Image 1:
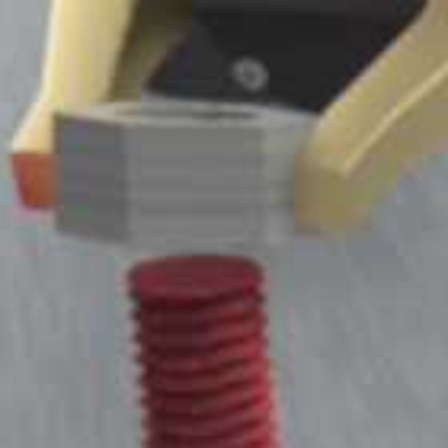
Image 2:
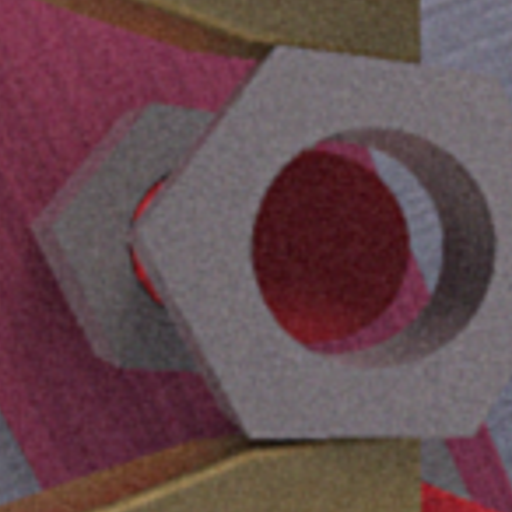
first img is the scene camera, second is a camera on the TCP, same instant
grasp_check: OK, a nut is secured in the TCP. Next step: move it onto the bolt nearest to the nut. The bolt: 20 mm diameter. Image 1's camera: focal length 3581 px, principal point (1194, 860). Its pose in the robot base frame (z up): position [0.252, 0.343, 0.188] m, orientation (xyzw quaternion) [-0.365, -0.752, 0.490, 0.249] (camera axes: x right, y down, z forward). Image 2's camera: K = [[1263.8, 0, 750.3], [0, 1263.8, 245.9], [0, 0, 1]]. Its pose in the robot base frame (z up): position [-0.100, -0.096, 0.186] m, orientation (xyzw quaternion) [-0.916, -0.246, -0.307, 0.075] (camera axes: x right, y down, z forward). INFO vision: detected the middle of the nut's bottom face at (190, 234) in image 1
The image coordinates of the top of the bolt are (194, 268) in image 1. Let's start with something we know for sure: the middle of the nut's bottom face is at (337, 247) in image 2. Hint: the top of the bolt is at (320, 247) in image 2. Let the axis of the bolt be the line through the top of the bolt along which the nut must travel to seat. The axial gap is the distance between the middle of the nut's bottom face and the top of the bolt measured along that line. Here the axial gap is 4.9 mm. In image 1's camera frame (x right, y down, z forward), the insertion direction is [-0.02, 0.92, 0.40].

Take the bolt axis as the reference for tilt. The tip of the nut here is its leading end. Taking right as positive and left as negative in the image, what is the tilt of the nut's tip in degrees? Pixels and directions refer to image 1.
-3.6°
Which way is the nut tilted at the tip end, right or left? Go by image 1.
Left
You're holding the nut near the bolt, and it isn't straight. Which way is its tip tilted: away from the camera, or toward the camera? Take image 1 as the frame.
toward
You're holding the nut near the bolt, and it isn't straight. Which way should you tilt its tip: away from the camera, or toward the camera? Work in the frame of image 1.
away
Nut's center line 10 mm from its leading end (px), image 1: (188, 164)
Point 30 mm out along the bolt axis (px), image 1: (173, 58)
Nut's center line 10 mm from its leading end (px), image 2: (360, 247)
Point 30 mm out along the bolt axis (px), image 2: (441, 252)
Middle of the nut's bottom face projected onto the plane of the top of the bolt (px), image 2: (321, 247)
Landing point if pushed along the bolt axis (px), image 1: (193, 268)
